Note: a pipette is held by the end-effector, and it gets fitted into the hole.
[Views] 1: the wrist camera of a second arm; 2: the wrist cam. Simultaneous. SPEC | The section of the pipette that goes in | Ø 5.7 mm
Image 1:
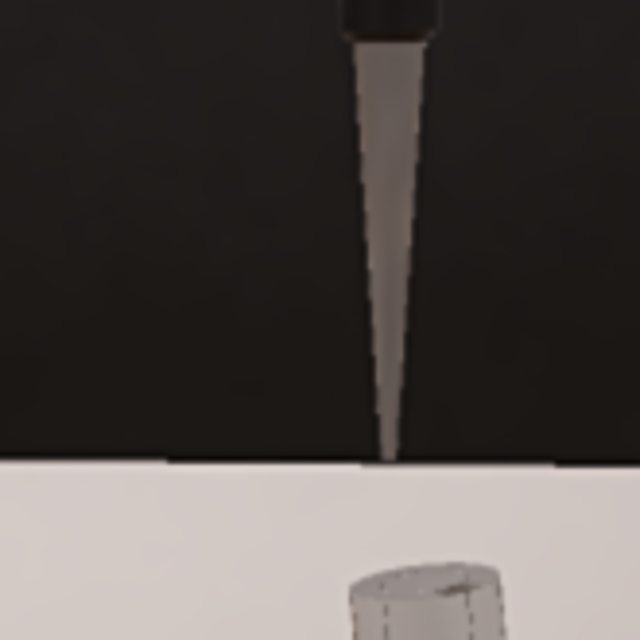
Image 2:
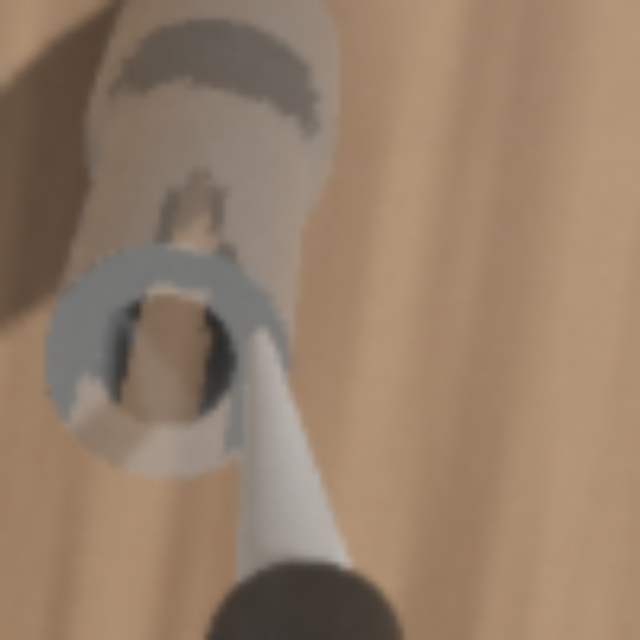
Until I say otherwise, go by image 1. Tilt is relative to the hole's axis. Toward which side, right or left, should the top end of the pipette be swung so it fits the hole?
left
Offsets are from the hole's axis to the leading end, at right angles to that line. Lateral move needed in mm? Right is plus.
1.9 mm
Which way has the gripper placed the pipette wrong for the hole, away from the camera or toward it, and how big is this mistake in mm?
Away from the camera, 6.2 mm.
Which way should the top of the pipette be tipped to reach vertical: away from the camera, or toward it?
toward
